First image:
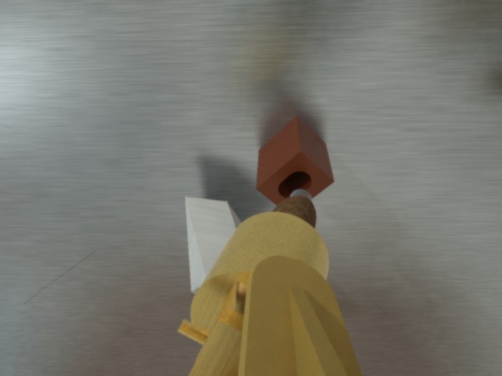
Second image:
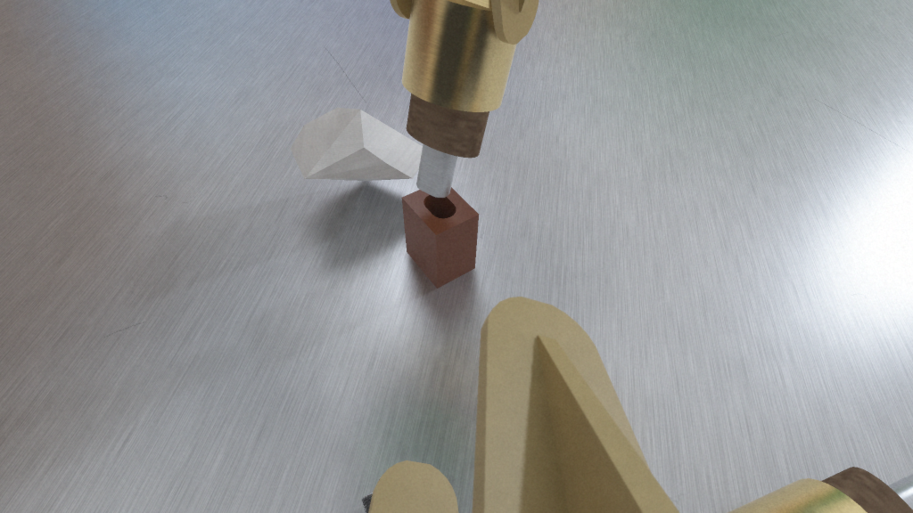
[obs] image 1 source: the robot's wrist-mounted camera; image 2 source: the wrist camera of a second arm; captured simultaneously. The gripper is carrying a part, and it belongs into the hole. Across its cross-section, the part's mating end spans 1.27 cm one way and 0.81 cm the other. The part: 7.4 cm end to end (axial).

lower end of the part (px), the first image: [298, 203]
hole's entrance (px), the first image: [294, 185]
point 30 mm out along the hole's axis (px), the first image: [298, 237]
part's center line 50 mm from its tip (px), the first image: [263, 292]
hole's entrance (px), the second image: [439, 205]
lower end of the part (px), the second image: [432, 189]
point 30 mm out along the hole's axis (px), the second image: [439, 137]
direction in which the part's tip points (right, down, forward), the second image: [-0.19, 0.78, 0.60]
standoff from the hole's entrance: 8.5 mm
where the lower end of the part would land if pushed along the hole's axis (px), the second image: [433, 207]
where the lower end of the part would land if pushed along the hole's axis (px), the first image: [297, 190]

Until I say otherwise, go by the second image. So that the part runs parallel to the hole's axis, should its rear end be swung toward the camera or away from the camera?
toward

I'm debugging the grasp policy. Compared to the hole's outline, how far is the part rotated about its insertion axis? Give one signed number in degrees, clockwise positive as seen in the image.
-23°

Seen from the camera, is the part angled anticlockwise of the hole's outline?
Yes

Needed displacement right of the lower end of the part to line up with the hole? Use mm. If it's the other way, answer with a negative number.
2.4

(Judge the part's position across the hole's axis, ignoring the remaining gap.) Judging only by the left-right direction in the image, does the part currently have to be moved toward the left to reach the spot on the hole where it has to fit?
No

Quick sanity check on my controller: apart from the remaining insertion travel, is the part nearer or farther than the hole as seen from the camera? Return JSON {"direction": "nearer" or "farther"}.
{"direction": "nearer"}

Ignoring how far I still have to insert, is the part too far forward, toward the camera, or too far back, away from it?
It's too far forward.

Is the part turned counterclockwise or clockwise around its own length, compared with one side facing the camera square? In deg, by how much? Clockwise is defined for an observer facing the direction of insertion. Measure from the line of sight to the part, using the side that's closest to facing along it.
clockwise, 28°

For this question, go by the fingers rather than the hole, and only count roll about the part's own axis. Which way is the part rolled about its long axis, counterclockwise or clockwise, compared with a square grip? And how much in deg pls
counterclockwise, 4°

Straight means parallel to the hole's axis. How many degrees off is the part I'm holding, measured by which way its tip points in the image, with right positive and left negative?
-11°

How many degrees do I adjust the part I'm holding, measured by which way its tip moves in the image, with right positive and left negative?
11°
